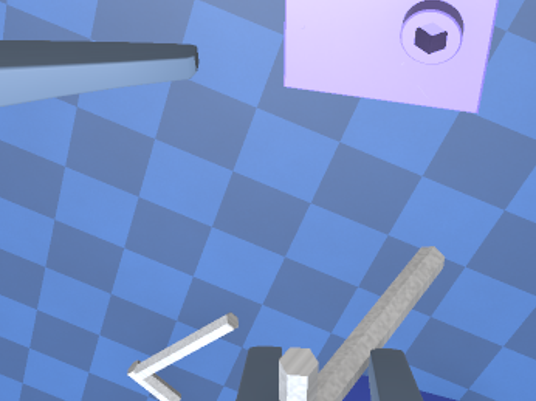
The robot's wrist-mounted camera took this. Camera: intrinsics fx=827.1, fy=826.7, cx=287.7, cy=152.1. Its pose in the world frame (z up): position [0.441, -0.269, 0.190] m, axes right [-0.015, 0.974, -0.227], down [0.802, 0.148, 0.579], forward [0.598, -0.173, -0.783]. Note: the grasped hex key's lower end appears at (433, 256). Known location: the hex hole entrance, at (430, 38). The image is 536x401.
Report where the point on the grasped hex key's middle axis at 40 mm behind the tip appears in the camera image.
(340, 373)
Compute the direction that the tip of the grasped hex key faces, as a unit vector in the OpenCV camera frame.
[0.57, -0.49, 0.66]
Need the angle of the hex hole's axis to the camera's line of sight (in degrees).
28°
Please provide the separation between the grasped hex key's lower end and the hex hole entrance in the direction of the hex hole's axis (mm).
9 mm
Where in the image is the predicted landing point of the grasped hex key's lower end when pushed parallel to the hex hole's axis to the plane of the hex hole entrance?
(436, 229)
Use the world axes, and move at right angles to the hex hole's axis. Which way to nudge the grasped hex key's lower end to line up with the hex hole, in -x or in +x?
-x
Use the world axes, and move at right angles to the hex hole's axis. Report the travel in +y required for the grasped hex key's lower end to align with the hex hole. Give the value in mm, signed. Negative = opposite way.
-7
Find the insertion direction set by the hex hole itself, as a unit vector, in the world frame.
[0.00, 0.00, -1.00]
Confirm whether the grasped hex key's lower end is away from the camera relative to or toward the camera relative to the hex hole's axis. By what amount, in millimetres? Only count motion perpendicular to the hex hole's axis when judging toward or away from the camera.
away, 50 mm
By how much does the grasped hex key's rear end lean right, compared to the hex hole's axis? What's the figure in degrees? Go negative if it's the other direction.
-21
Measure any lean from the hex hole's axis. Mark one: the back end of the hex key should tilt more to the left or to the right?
right
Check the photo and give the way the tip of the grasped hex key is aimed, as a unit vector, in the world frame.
[-0.01, 0.37, -0.93]
